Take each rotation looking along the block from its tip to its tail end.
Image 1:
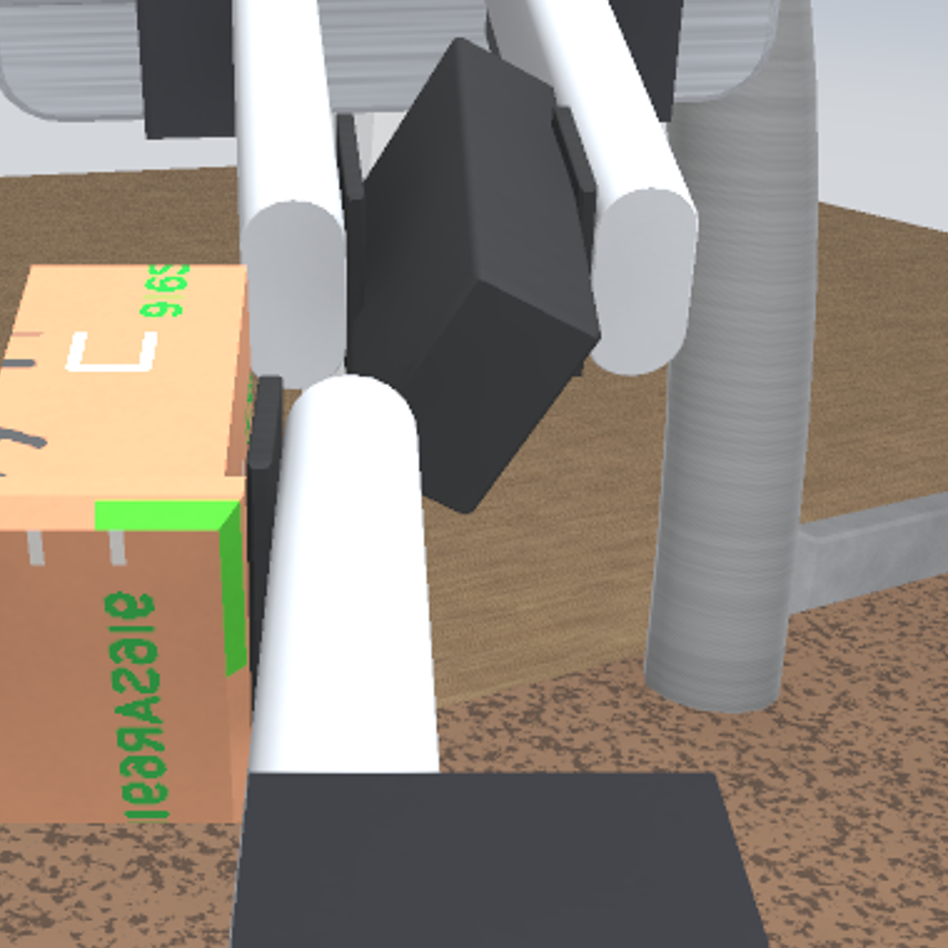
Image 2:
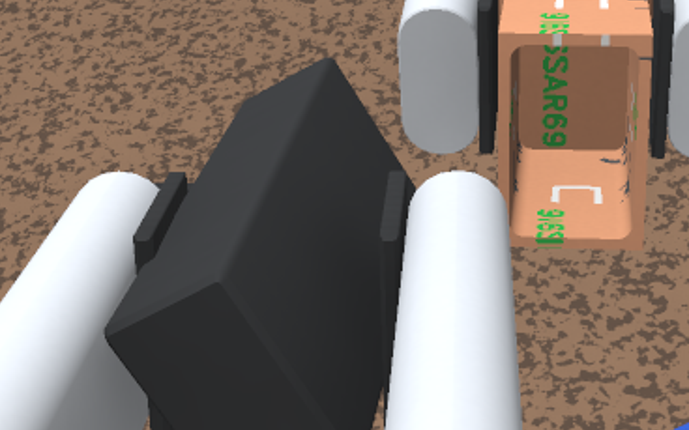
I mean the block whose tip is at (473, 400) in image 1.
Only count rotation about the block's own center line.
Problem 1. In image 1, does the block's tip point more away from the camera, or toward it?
Toward
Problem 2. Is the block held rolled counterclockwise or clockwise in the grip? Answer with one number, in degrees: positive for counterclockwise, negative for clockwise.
-30
